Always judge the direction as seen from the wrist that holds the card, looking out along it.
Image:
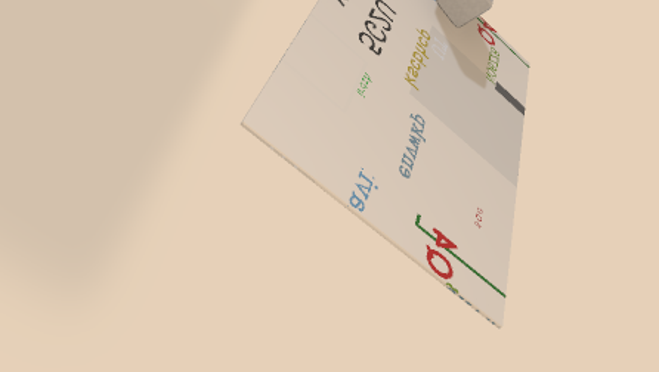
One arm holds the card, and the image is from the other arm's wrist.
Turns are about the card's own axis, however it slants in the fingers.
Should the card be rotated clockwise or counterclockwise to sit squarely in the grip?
Counterclockwise
